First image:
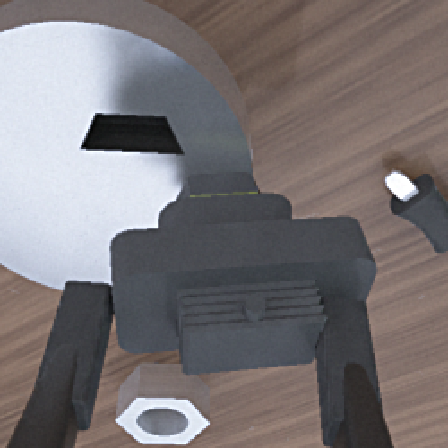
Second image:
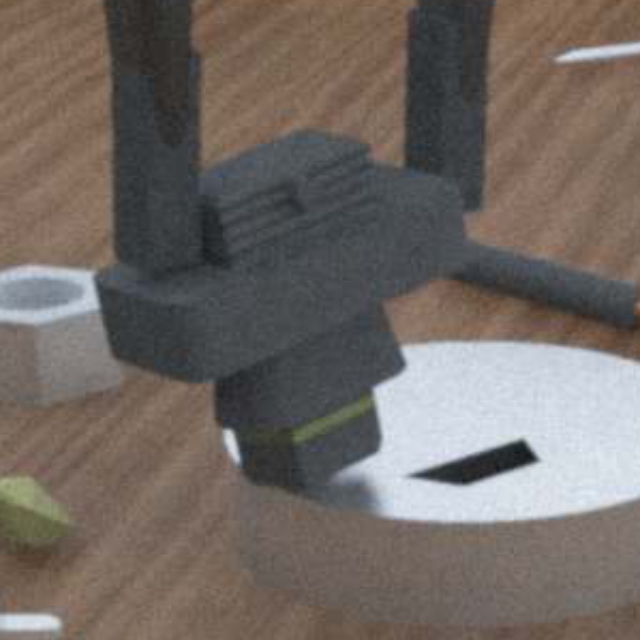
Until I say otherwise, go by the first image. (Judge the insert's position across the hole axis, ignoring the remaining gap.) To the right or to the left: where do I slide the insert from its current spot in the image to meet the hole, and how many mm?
To the left, 22 mm

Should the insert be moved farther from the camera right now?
No

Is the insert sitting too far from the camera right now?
Yes

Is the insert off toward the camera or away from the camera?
away from the camera

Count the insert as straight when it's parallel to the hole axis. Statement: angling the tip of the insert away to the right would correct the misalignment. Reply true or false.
true

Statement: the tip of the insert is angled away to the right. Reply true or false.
false

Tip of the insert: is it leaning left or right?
Left.

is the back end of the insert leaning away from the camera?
yes

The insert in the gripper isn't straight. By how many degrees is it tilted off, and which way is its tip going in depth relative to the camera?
3°, tip toward the camera

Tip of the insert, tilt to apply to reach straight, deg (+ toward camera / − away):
-3°
